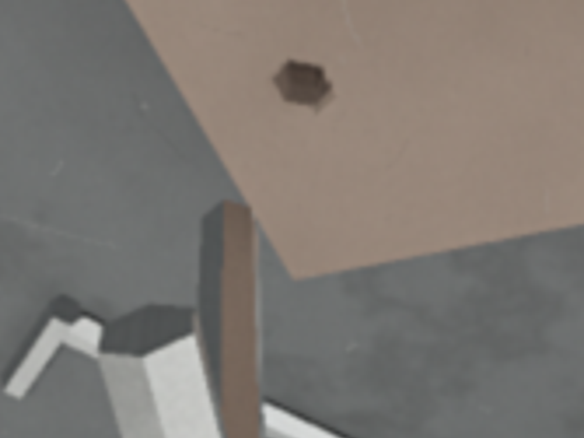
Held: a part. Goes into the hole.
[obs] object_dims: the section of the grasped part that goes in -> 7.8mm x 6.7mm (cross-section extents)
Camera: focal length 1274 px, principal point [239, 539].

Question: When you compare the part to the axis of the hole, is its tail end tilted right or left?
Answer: right
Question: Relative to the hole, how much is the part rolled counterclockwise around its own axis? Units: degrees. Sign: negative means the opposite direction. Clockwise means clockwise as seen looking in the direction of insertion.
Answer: -13
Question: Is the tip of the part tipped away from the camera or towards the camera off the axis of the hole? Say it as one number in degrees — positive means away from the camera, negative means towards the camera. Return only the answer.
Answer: 24
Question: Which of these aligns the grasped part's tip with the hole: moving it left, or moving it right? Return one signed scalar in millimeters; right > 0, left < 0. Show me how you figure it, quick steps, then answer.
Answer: Tip at [229, 225], hole at [300, 88]
Gap along the axis ≈ 28.0 mm
Pushed straight in, it lands at [265, 81]
Its miss has a component of 35.3 px left
Scale that way ≈ 7.05 px/mm
Offset = 35.3 / 7.05 = 5.0 mm
Answer: 5.0
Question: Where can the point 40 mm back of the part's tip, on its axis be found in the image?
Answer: [229, 381]
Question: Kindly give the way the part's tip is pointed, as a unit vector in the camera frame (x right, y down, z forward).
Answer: [-0.01, -0.61, 0.79]
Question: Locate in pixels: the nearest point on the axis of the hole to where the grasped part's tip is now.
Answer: [267, 232]
